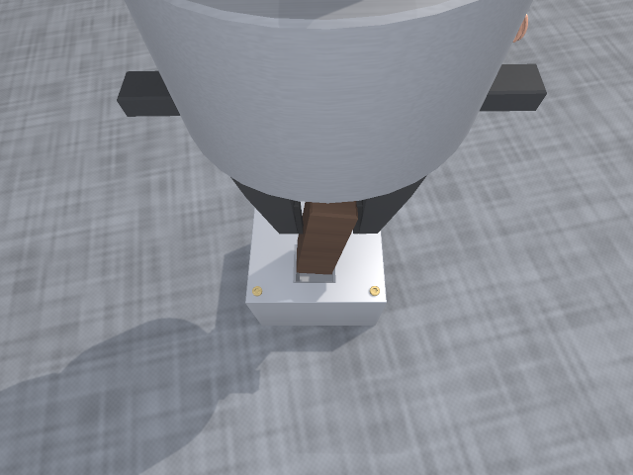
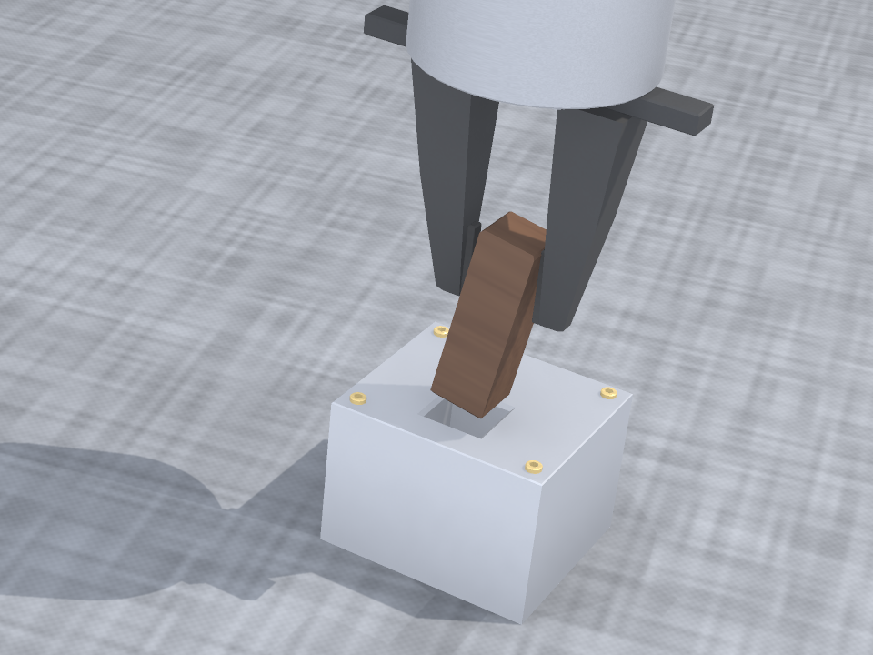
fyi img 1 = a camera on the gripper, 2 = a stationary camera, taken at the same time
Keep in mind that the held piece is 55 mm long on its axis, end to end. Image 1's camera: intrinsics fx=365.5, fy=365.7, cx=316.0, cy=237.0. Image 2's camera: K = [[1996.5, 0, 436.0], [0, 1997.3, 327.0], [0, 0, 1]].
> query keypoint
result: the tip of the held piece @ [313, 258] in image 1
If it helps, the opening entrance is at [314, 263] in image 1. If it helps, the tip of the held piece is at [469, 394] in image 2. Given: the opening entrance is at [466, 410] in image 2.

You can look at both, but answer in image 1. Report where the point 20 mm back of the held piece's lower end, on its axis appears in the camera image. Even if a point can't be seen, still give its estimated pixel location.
[319, 239]
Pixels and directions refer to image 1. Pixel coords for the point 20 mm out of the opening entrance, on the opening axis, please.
[312, 246]
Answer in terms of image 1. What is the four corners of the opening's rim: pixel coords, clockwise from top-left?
[296, 246], [332, 246], [333, 280], [295, 280]
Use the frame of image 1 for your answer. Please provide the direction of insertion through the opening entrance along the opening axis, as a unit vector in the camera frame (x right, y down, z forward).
[0.03, 0.44, 0.90]
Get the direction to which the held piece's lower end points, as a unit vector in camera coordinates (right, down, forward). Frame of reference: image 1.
[-0.14, 0.46, 0.88]
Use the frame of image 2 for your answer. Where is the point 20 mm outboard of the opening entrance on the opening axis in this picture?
[474, 350]
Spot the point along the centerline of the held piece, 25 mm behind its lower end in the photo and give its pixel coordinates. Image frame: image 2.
[492, 323]
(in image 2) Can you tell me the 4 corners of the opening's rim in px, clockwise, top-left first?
[422, 413], [454, 386], [510, 407], [479, 435]
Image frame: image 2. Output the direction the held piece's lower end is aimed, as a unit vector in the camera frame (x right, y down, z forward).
[-0.25, 0.81, 0.54]
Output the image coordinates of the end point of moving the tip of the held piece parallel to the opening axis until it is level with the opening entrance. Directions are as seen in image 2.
[467, 409]
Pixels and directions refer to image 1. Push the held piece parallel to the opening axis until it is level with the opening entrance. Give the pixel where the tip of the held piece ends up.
[314, 262]
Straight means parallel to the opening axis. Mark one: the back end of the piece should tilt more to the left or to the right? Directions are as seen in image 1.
left
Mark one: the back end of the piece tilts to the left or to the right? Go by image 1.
right
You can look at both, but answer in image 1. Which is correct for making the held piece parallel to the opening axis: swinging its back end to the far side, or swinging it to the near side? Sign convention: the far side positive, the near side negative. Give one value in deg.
0
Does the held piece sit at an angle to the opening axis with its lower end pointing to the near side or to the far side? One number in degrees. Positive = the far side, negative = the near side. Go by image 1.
0
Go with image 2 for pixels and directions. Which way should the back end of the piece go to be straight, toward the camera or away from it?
Away from the camera, by 3°.
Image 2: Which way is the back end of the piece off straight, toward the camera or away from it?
Toward the camera, by 3°.
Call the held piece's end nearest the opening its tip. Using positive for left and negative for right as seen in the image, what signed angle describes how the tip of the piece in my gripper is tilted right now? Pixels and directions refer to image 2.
9°
